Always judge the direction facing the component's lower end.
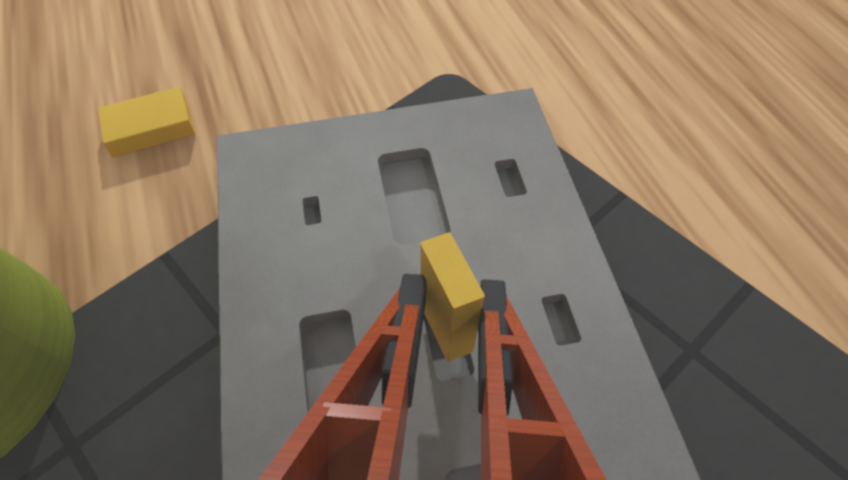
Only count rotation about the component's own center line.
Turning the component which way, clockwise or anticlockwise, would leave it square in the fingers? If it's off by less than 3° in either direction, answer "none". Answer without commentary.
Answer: Anticlockwise

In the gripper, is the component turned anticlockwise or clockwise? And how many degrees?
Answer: 28° clockwise
